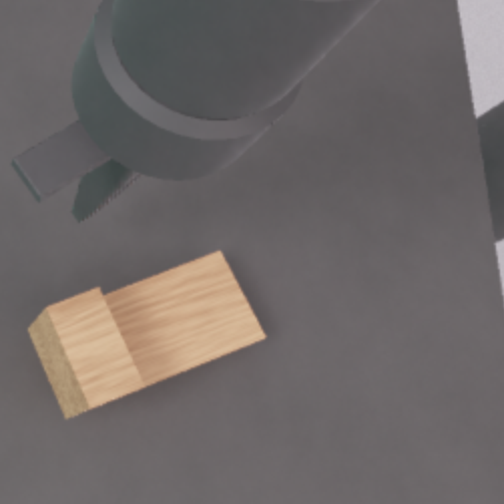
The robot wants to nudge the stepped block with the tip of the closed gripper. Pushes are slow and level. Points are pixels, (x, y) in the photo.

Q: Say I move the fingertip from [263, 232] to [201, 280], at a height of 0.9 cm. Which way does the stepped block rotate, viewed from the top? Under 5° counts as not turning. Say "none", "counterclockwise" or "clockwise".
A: none
